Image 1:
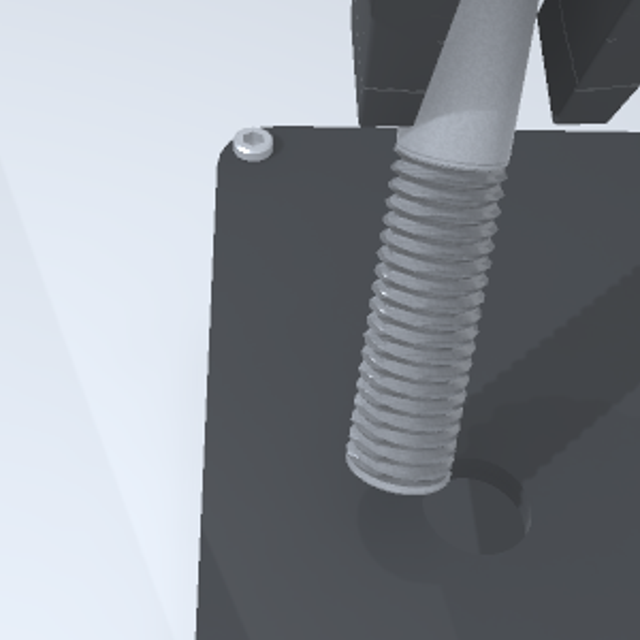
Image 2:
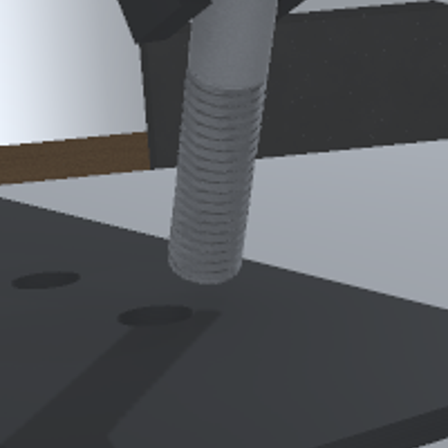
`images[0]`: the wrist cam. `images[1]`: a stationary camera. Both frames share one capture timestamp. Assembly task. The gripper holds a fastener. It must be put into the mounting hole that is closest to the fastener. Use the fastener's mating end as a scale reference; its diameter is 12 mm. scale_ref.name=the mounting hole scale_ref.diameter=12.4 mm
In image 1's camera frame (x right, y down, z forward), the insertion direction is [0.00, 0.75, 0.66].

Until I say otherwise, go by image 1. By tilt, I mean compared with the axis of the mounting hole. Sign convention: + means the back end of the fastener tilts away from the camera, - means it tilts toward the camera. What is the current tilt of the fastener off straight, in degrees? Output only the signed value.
+28

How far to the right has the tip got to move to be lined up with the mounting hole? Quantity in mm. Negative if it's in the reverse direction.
+9.3

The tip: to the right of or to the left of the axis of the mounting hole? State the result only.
Left
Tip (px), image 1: (397, 468)
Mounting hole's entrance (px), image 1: (476, 504)
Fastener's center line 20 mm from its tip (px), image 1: (426, 300)
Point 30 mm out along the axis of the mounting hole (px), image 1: (522, 335)
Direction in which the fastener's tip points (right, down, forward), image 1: [-0.12, 0.96, 0.24]
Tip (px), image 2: (204, 262)
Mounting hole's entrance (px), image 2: (155, 315)
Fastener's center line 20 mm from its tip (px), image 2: (216, 159)
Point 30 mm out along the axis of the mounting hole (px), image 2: (138, 124)
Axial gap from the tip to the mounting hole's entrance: 6.6 mm
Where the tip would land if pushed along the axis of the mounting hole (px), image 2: (207, 303)
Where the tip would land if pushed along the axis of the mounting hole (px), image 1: (391, 501)
